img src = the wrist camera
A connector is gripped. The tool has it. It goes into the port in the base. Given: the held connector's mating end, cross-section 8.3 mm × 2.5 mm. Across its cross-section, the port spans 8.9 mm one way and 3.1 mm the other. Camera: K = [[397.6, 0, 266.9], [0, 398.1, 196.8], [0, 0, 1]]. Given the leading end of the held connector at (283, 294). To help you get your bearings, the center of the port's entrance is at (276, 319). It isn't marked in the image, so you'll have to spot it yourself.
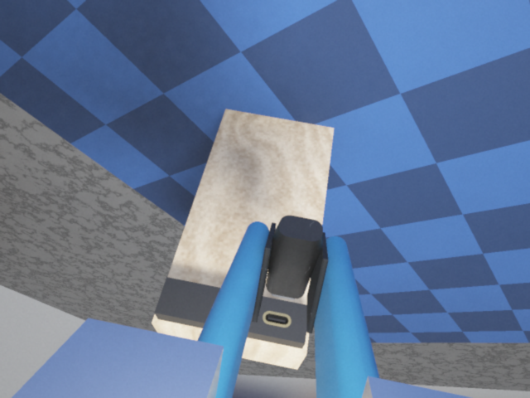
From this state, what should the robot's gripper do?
It's lined up and straight, so slide it straight in.
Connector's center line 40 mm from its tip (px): (299, 235)
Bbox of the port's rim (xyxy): [265, 313, 288, 324]
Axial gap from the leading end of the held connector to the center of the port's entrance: 26.8 mm
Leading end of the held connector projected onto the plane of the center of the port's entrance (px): (276, 319)
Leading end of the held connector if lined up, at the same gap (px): (283, 294)
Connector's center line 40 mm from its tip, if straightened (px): (299, 235)
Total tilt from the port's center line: 0°
